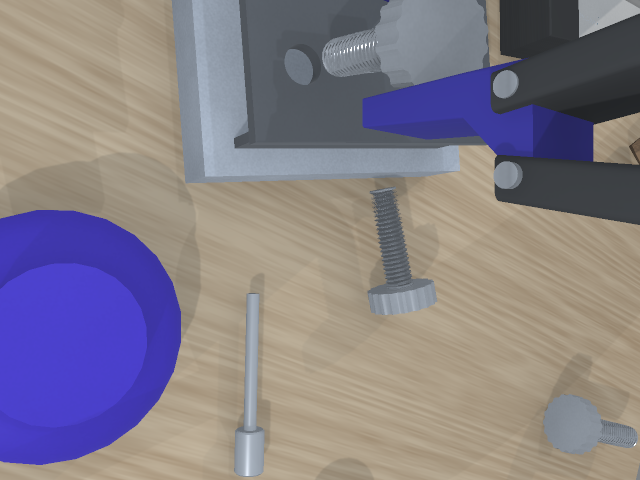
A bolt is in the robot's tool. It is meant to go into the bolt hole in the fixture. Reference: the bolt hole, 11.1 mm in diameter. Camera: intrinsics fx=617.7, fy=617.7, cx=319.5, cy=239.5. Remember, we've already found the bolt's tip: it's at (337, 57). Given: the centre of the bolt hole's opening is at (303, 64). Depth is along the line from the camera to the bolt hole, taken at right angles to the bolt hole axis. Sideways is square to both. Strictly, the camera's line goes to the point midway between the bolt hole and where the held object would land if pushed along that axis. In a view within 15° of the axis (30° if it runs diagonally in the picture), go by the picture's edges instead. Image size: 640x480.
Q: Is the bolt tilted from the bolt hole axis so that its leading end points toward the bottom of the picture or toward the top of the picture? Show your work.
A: Leading end at (337, 57)
30 mm back along its center line: (406, 44)
If it were straight, that would be at (406, 20)
The difference has a component of 21.4 px toward the bottom of the picture
At about 4.68 px/mm, that's 21.4 / 4.68 = 4.6 mm
Its back end leans asin(4.6 / 30) = 9° that way, so its leading end points toward the top of the picture
=> up
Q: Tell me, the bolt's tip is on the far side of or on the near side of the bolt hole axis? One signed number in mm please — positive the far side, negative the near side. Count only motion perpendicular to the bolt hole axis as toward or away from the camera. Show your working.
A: Leading end at (337, 57), bolt hole at (303, 64)
Gap along the axis ≈ 9.0 mm
Pushed straight in, it lands at (320, 66)
Its miss has a component of 14.7 px to the far side
Scale that way ≈ 3.13 px/mm
Offset = 14.7 / 3.13 = 4.7 mm
=> 4.7
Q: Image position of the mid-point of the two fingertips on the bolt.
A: (396, 55)
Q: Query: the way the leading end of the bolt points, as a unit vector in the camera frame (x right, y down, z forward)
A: [-0.48, -0.16, 0.86]
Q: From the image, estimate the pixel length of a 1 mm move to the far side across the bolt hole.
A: 3.2
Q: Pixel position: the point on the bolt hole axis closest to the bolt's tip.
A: (319, 55)
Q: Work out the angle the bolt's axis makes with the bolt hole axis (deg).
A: 10 degrees
